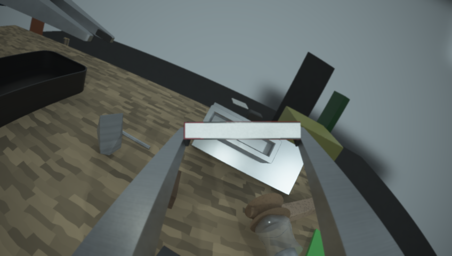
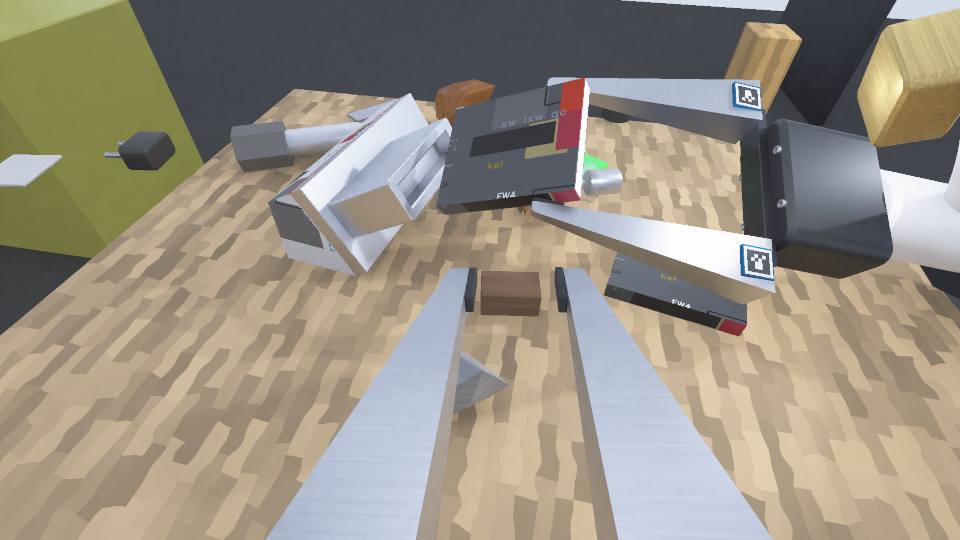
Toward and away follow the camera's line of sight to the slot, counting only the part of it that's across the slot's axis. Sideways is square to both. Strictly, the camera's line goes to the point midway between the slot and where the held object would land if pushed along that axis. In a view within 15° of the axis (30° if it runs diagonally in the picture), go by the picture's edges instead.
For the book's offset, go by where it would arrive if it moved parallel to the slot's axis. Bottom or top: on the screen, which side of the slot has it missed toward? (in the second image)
bottom
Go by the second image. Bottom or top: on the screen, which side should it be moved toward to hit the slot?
top
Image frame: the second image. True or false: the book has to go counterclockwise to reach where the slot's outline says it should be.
False.
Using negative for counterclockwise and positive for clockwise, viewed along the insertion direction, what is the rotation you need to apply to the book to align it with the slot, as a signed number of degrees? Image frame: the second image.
+28°
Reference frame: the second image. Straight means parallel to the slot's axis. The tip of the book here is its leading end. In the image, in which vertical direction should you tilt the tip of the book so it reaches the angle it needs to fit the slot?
Down
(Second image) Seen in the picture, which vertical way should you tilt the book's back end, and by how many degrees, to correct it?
Up, 9°
